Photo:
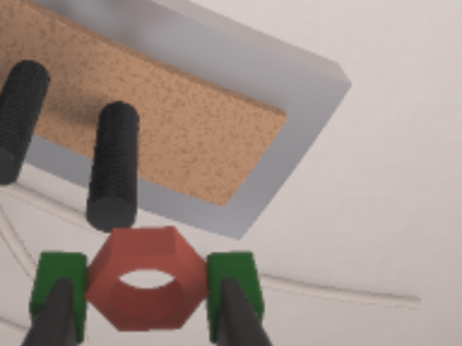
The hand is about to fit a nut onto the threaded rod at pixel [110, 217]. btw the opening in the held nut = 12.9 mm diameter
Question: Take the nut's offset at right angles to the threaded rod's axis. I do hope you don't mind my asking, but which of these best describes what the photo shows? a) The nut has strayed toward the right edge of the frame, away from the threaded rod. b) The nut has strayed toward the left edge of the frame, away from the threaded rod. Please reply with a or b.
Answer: a
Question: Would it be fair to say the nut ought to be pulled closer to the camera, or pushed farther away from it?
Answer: pushed
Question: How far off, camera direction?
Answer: 7.1 mm too close to the camera.
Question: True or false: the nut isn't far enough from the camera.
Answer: True
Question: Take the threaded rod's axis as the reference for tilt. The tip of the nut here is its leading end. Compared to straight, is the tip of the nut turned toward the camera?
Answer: No
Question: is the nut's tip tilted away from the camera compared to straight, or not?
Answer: yes
